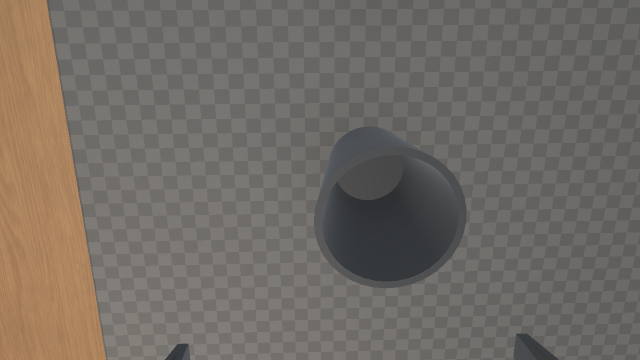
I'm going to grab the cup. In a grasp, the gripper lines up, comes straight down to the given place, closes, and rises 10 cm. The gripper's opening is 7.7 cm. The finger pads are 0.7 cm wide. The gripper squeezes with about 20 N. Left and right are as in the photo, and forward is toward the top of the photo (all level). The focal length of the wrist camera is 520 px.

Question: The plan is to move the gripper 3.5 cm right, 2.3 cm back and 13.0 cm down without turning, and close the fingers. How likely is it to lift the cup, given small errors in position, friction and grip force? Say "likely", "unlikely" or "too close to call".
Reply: unlikely

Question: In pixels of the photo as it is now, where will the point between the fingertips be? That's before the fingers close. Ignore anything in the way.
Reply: (398, 219)

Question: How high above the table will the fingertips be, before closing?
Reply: 5.6 cm

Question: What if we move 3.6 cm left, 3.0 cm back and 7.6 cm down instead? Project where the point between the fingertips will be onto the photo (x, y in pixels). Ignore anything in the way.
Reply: (241, 294)

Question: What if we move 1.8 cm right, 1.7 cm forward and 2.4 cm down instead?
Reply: (412, 240)

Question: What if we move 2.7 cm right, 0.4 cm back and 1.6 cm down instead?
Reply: (446, 321)

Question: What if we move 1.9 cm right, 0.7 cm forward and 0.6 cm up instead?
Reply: (439, 339)

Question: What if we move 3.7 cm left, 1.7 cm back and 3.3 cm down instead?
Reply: (221, 331)

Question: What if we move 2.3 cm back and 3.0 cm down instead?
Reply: (343, 351)
